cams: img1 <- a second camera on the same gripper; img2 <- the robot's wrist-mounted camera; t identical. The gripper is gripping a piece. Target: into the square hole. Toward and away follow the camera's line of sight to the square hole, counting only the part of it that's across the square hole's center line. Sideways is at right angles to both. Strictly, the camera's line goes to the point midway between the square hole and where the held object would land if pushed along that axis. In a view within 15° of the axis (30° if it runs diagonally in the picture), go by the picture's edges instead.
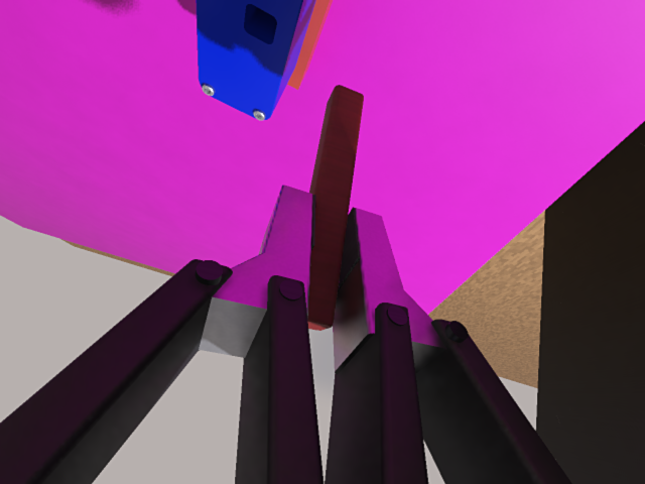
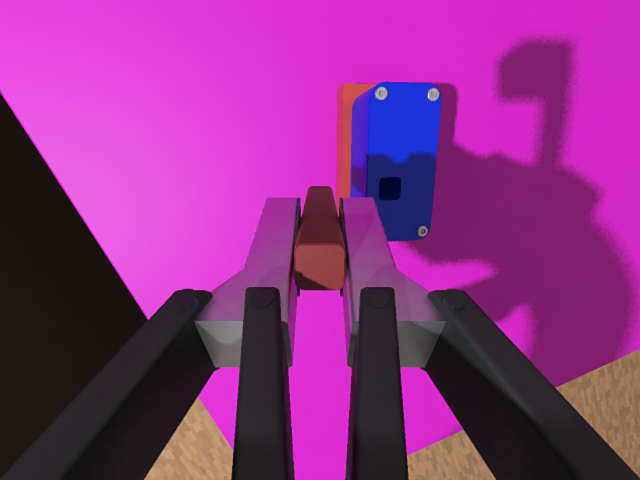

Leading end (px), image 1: [345, 100]
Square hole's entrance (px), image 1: [260, 25]
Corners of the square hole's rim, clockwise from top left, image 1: [246, 1], [278, 18], [272, 46], [243, 30]
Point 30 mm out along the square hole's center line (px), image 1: [226, 81]
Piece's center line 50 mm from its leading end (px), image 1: [324, 221]
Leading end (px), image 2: [320, 198]
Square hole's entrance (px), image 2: [389, 188]
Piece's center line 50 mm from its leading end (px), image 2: [320, 228]
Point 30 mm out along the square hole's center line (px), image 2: [414, 196]
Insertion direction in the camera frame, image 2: [-0.14, -0.26, 0.96]
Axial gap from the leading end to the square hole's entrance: 14.9 mm
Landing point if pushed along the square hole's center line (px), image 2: [315, 194]
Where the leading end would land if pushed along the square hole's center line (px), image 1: [355, 72]

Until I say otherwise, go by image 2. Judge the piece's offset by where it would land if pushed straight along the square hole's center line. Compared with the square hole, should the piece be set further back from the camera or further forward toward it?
Further back

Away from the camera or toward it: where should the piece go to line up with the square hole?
Away from it

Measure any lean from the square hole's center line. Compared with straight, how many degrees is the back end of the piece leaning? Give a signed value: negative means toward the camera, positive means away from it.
-6°

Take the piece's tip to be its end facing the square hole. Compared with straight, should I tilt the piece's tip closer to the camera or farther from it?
Closer to the camera.

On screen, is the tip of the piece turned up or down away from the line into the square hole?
up

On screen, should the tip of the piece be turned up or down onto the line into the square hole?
down
